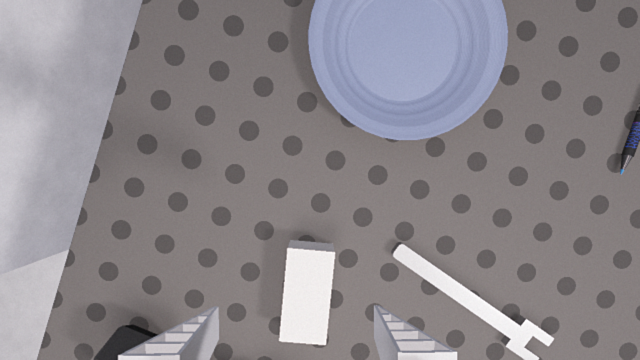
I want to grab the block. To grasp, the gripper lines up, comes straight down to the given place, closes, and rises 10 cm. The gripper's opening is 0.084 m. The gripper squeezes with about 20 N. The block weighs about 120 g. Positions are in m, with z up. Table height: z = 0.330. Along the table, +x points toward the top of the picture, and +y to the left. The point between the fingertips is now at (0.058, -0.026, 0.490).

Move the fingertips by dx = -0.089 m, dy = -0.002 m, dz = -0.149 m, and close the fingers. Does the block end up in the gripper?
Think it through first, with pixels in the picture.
Open fingertips: (267, 327) and (347, 326)
Their height above the table: 0.010 m
Way in: clear.
The fingers overlap it by 0.020 m from their tips.
Width at the pads: 0.046 m
Once gripped, the pads press on it head-on.
Weight: about 120 g
Center of mass: (307, 290), 0.043 m horizontally from the middle of where it's gripped
The pads can hold that.
Answer: Yes.

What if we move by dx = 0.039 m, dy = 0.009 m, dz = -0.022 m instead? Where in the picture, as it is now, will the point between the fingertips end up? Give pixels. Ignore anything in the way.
(283, 239)

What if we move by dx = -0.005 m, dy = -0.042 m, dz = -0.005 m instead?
(371, 324)
